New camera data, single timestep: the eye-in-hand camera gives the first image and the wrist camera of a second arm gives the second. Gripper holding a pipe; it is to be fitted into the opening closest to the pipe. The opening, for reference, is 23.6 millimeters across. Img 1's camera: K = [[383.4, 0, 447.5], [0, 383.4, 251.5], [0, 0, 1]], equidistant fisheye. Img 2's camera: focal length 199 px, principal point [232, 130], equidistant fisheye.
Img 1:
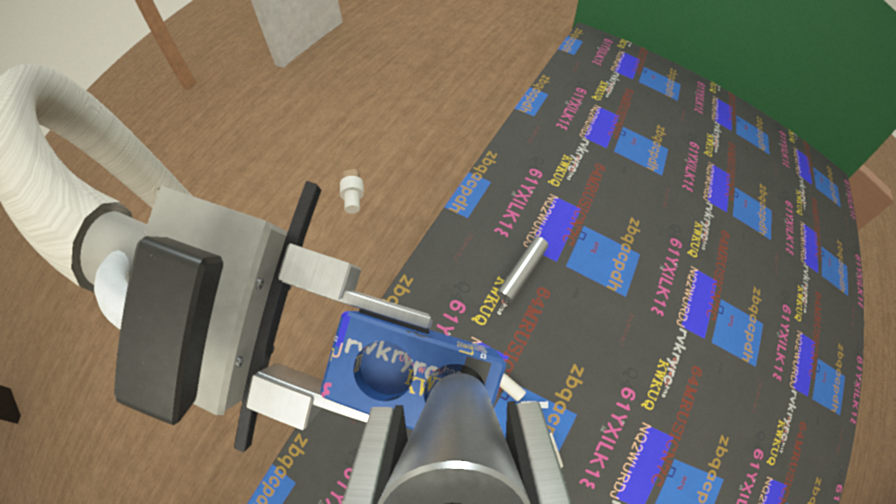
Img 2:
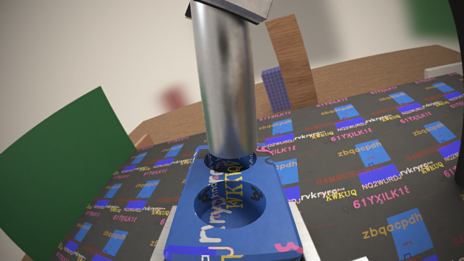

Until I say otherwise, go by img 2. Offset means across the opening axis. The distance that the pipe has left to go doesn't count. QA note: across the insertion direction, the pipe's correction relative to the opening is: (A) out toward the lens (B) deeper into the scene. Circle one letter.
A
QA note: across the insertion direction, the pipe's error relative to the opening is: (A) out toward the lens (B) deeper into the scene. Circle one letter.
B
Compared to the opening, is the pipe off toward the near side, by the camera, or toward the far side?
Toward the far side, 2.1 mm.
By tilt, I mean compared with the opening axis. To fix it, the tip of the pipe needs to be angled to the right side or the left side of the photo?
It needs to be angled to the left side.
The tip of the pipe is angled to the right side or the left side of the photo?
It is angled to the right side.
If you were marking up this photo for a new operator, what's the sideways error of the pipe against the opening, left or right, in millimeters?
Right, 1.5 mm
